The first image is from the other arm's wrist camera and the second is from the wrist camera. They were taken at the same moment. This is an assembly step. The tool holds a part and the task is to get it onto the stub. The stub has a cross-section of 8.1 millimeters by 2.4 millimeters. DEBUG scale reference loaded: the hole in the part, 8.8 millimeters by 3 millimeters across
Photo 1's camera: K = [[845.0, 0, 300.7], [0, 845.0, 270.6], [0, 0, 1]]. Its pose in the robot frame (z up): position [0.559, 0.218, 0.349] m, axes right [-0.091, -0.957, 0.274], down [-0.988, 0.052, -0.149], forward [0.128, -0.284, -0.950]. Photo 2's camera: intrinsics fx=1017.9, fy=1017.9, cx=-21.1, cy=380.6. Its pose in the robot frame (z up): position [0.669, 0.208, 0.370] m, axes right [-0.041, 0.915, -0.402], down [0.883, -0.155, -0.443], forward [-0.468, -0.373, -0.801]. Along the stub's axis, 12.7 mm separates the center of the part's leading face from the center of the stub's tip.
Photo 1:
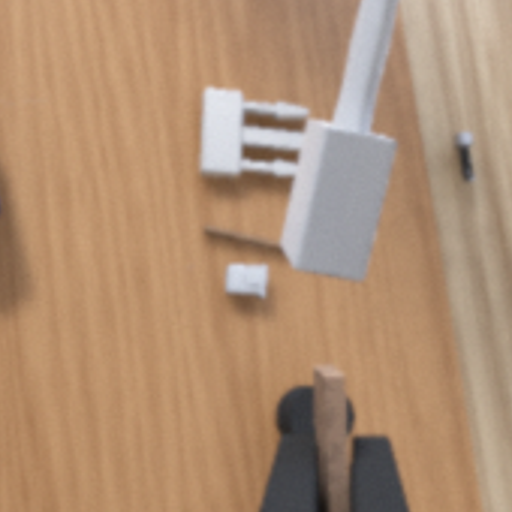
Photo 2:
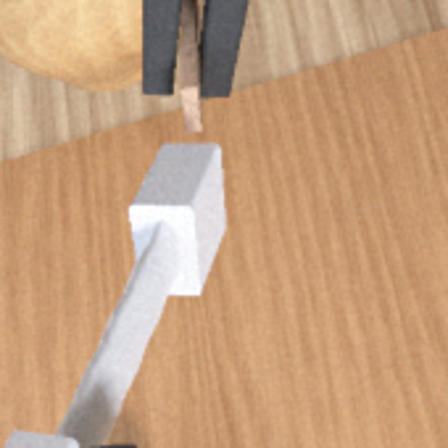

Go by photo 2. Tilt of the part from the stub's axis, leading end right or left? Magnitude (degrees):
14° right
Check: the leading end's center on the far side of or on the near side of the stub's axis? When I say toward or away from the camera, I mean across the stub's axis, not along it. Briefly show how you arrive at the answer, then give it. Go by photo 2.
Photo 2: leading end at (194, 186), stub at (191, 110)
Photo 1: leading end at (319, 263), stub at (328, 370)
Let g be the gap along the axis, d the offset away from photo 2's camera, and s the offset to the right in photo 2
s ≈ 0.2 mm
In photo 2 it looks 10.8 mm out along the axis: 0.6 g + 0.8 d = 10.8
In photo 1 it looks 13.2 mm out along the axis: 0.99 g + 0.17 d - 0.02 s = 13.2
Solving: g = 12.6 mm, d = 4.0 mm
=> Far side
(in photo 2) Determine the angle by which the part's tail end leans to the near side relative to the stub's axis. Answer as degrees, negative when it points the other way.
10
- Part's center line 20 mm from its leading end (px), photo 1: (356, 101)
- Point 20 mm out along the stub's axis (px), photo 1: (322, 202)
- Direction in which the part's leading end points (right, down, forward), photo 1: [-0.22, 0.96, 0.20]
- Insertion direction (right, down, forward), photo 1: [0.04, 1.00, 0.05]
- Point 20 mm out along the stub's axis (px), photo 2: (193, 200)
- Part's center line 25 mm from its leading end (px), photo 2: (148, 288)
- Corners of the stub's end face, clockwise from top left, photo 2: (180, 89), (196, 87), (201, 131), (186, 133)
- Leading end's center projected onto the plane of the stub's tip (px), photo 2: (193, 131)
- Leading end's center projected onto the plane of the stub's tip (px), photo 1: (323, 365)
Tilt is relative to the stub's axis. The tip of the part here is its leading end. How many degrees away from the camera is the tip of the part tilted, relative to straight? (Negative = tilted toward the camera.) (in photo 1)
8°
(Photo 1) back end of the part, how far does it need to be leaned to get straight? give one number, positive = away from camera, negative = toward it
+8°
